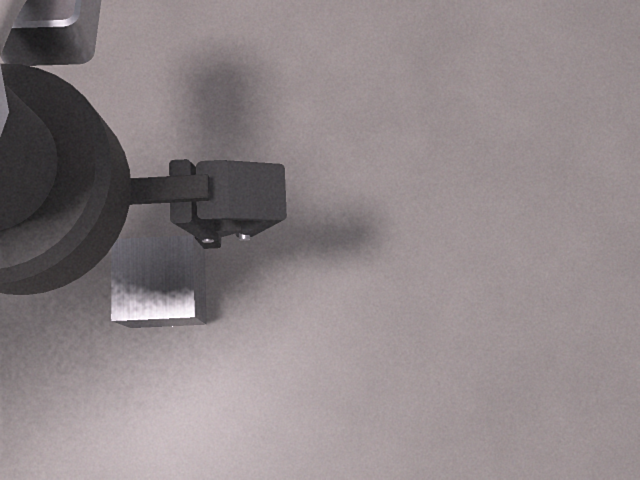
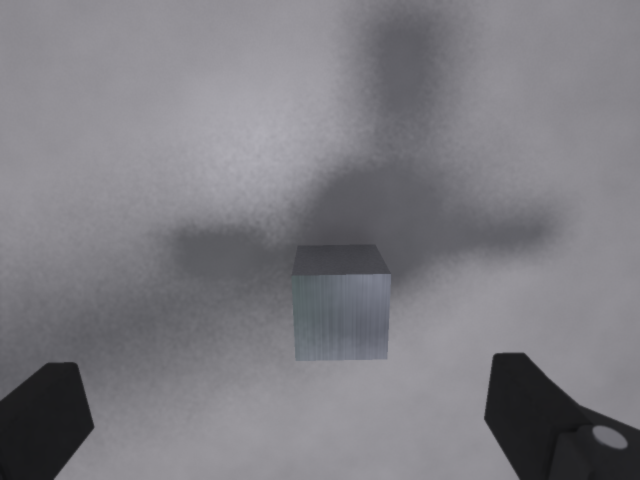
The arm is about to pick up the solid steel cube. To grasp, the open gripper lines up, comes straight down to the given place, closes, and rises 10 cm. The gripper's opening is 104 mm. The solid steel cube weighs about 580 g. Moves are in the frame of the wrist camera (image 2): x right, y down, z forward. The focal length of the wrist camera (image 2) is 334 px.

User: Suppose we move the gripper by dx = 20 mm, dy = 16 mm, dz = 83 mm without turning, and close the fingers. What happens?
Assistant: It's held firmly, and lifts cleanly.
